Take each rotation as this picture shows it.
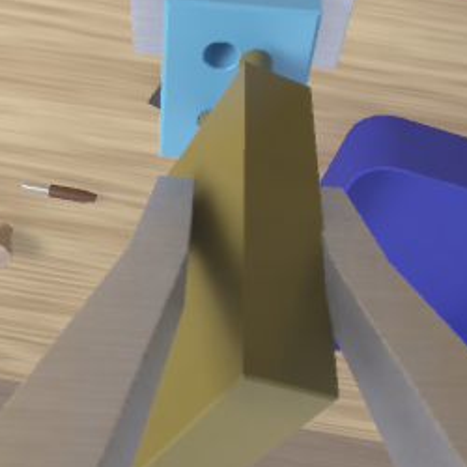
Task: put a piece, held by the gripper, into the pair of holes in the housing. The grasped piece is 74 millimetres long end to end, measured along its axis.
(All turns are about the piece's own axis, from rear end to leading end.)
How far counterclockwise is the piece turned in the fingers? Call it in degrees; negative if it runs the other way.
-22
